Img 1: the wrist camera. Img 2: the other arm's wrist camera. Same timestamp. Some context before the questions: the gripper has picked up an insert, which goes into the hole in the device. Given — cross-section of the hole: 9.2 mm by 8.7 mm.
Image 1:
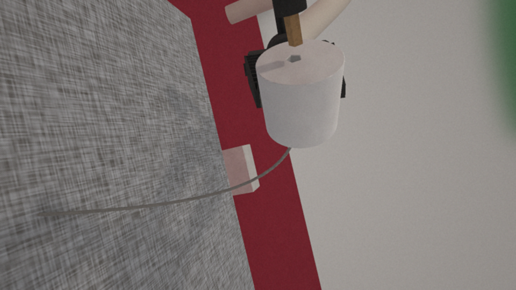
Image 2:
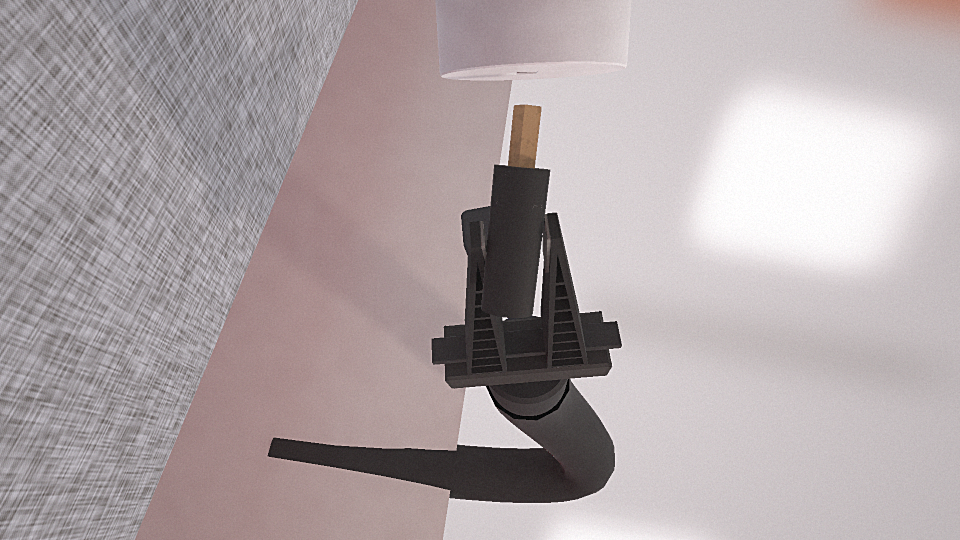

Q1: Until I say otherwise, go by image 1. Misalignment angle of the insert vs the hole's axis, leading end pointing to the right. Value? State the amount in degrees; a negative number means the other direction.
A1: 7

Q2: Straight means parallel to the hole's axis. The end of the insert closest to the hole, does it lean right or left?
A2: It leans right.

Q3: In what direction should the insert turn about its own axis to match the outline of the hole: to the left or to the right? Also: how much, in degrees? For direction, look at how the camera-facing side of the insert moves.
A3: Unclear from this view: somewhere between 20° left and 13° right. I'd look again from closer, or from another side.

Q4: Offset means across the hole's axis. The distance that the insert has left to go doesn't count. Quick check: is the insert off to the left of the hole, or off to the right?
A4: It's off to the right.

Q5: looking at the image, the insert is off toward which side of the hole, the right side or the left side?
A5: the right side
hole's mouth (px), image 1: (293, 58)
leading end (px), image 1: (296, 43)
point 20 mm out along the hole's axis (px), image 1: (292, 25)
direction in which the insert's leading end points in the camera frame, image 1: [0.27, 0.71, 0.65]
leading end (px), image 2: (528, 106)
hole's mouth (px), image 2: (522, 73)
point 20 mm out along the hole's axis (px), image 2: (522, 143)
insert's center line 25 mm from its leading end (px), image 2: (519, 189)
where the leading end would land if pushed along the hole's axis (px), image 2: (528, 73)
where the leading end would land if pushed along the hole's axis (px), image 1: (297, 58)
